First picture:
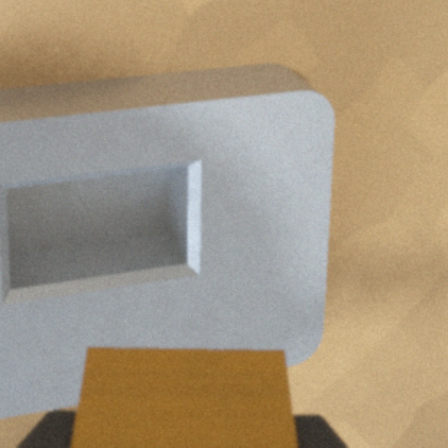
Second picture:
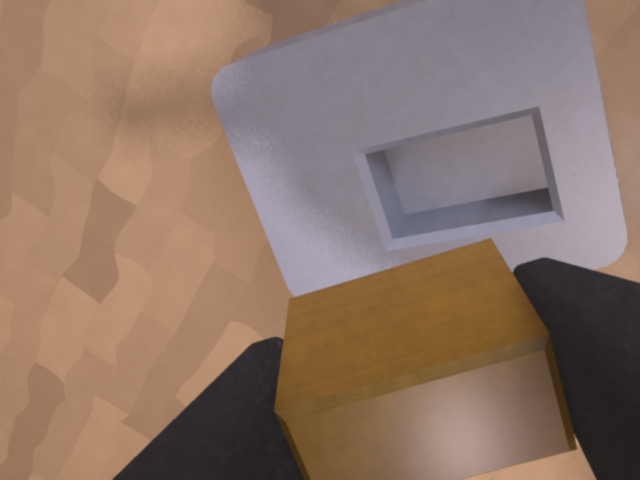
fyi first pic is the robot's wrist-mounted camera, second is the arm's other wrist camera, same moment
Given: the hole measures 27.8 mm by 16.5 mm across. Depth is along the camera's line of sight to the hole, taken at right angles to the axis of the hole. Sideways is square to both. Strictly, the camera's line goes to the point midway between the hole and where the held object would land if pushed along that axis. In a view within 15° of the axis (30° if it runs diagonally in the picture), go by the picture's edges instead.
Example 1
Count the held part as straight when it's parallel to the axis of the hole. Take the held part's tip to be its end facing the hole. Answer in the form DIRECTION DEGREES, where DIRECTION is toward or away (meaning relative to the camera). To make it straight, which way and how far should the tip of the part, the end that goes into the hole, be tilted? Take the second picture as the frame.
toward 11
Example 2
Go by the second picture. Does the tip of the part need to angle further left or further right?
Further right
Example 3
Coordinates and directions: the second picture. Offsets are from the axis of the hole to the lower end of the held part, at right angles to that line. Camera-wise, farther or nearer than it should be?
Nearer
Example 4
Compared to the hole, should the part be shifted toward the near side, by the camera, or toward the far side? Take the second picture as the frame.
Toward the far side, 1 mm.
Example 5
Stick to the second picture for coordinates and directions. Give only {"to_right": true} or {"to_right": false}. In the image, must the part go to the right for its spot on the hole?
{"to_right": true}
